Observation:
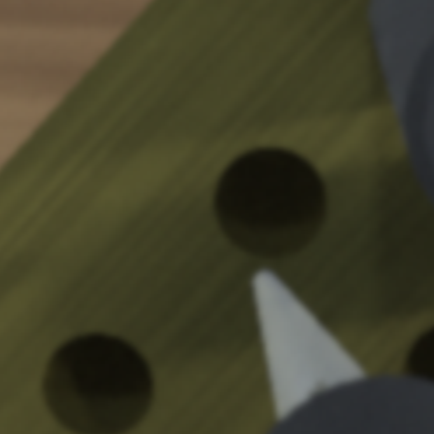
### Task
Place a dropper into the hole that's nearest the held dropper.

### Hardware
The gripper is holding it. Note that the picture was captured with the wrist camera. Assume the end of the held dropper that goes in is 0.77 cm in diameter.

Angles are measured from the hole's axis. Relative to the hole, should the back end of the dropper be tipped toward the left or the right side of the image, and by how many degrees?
Toward the left side, 8.0 degrees
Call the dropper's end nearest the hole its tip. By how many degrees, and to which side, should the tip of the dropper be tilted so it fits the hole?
8.0° to the right
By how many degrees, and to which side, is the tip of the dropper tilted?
8.0° to the left
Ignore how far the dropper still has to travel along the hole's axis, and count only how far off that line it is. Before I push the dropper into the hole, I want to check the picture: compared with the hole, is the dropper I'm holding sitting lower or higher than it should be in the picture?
lower
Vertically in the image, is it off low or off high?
Low
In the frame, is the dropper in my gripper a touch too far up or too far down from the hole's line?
down
